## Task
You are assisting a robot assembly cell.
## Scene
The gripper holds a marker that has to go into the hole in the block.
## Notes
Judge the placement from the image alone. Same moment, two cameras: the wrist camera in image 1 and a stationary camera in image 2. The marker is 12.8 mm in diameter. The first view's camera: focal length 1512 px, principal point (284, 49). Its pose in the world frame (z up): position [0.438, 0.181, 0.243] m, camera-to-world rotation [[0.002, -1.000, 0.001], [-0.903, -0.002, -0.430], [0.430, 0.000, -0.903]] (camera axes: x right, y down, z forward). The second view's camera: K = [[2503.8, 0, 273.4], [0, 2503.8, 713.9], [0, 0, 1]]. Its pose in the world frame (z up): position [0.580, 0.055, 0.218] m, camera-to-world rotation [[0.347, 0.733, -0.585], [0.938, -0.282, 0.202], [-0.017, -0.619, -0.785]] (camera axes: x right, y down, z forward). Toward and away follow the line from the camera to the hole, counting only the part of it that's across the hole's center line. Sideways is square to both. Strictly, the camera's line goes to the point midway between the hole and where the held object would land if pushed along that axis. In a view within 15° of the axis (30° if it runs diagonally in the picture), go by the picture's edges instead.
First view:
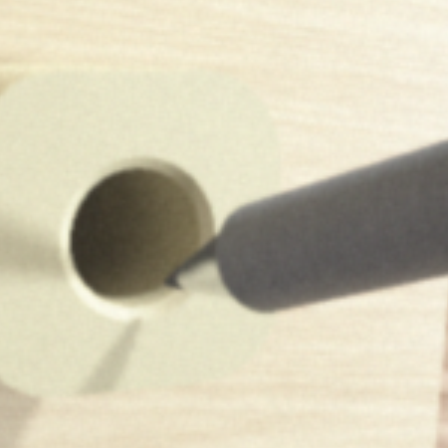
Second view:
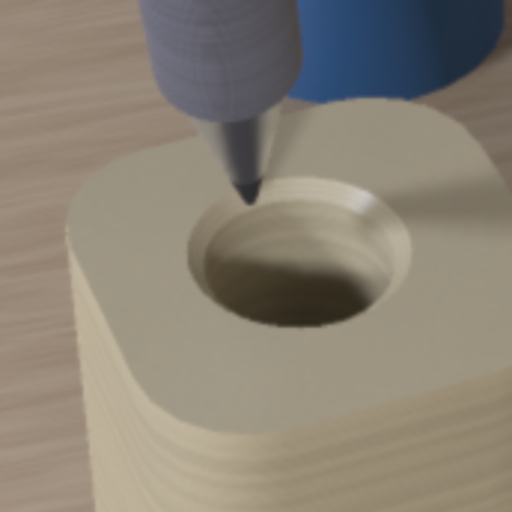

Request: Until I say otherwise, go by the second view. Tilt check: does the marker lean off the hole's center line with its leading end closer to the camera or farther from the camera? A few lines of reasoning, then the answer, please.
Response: Leading end at (250, 199)
20 mm back along its center line: (229, 69)
If it were straight, that would be at (244, 17)
The difference has a component of 42.6 px closer to the camera
At about 7.26 px/mm, that's 42.6 / 7.26 = 5.9 mm
Its back end leans asin(5.9 / 20) = 17° that way, so its leading end points farther from the camera
So: farther

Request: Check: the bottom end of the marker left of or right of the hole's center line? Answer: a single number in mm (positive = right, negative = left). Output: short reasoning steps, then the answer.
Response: Leading end at (250, 199), hole at (299, 250)
Gap along the axis ≈ 2.8 mm
Pushed straight in, it lands at (251, 222)
Its miss has a component of 47.5 px left
Scale that way ≈ 10.81 px/mm
Offset = 47.5 / 10.81 = 4.4 mm
So: -4.4

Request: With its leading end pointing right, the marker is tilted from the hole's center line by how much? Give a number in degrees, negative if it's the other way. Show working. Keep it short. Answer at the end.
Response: Leading end at (250, 199)
20 mm back along its center line: (229, 69)
If it were straight, that would be at (244, 17)
The difference has a component of 16.1 px left
At about 11.72 px/mm, that's 16.1 / 11.72 = 1.4 mm
Its back end leans asin(1.4 / 20) = 4° that way, so its leading end points right
So: 4

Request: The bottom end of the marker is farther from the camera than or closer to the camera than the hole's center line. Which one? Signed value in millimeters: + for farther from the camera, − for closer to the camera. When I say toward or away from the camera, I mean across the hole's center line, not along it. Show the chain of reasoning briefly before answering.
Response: The second view: leading end at (250, 199), hole at (299, 250)
The first view: leading end at (168, 282), hole at (139, 238)
Let g be the gap along the axis, d the offset away from the second view's camera, and s the offset to the right in the second view
s ≈ -4.4 mm
In the second view it looks 4.7 mm out along the axis: 0.75 g + 0.66 d + 0.01 s = 4.7
In the first view it looks 4.0 mm across the axis (down is positive): 1.0 d + 0.01 s = 4.0
Solving: g = 2.8 mm, d = 4.0 mm
So: 4.0
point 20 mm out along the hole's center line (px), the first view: (200, 258)
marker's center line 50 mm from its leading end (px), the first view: (420, 215)
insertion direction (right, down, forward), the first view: [-0.43, 0.00, 0.90]
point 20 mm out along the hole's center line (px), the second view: (297, 72)
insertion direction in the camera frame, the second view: [0.02, 0.62, 0.79]
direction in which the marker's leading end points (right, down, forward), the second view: [0.08, 0.36, 0.93]
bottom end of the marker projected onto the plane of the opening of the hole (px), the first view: (160, 279)

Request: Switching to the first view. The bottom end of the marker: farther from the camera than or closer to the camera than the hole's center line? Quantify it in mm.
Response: farther, 4.5 mm

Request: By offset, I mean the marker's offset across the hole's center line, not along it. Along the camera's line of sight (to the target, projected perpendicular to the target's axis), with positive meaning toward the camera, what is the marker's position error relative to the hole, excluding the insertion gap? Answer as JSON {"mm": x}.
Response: {"mm": -4.5}
